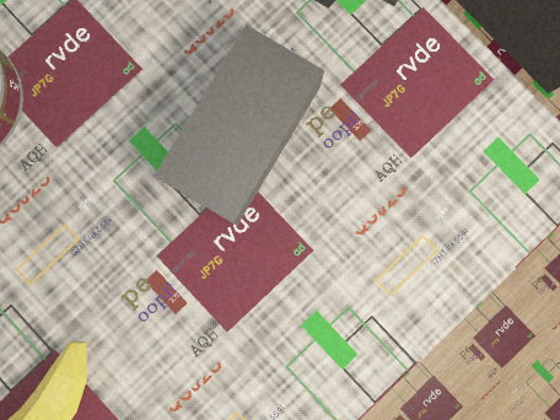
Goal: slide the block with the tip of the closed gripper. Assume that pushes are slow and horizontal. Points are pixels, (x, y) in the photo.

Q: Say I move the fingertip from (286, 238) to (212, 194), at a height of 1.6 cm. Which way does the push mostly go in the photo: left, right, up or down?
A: left

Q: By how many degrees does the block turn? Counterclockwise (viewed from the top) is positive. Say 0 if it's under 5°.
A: -24
